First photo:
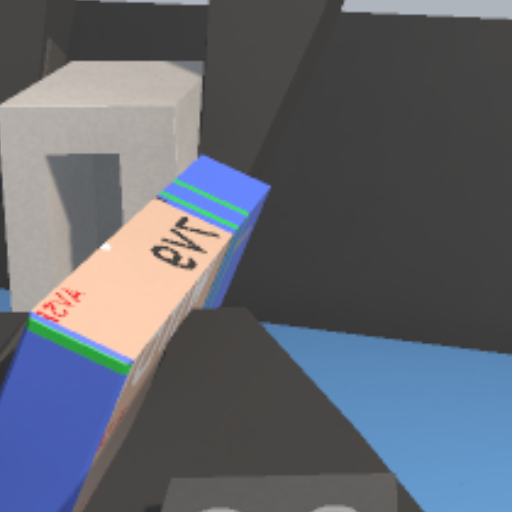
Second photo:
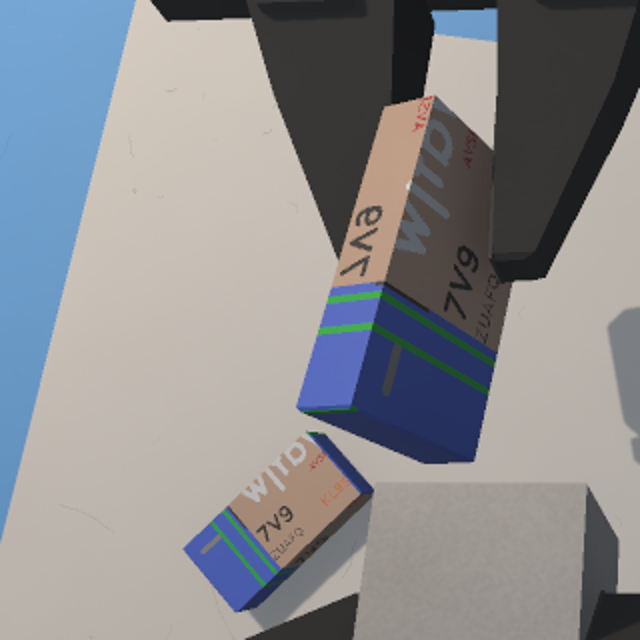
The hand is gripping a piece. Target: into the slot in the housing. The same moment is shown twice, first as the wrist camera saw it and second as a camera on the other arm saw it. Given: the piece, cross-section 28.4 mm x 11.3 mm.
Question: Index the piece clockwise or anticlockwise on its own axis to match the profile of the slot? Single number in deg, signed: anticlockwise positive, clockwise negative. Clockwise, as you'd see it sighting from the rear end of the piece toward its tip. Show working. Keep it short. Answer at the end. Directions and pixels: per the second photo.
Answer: Across its tip, its midline runs from [324, 410] to [446, 463]
Matched to the slot, that would run from [358, 411] to [417, 462]
So it's rolled about 24° clockwise
So: 24
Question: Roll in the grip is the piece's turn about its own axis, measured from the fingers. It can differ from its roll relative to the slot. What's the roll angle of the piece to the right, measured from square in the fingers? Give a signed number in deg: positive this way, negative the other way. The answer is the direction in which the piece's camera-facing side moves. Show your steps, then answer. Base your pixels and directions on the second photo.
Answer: Across its tip, its midline runs from [324, 410] to [446, 463]
Square in the fingers, that would run from [358, 411] to [417, 462]
So it's rolled about 24° to the left
So: -24
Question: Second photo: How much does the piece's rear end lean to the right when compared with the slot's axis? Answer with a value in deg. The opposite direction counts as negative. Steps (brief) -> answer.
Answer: Tip at [390, 439]
50 mm back along its center line: [456, 177]
If it were straight, that would be at [426, 175]
The difference has a component of 30.4 px to the right
At about 5.81 px/mm, that's 30.4 / 5.81 = 5.2 mm
Its rear end leans asin(5.2 / 50) = 6° that way, so its tip points to the left
So: 6
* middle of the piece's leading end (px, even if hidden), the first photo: [203, 250]
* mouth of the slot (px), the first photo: [87, 240]
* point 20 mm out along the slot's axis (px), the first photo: [45, 289]
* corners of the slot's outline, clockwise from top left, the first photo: [44, 154], [119, 153], [128, 324], [55, 324]
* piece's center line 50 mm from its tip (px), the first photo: [60, 423]
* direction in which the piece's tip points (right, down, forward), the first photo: [0.14, -0.16, 0.98]
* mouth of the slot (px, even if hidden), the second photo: [522, 517]
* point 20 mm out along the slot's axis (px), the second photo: [531, 399]
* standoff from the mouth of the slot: 12.2 mm
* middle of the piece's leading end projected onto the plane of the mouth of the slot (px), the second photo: [380, 513]
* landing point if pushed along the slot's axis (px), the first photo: [218, 223]
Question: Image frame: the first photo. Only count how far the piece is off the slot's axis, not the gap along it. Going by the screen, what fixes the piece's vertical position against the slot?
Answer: Bring it lower
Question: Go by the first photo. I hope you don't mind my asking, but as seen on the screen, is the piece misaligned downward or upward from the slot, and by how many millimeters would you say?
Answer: Upward, 3.1 mm
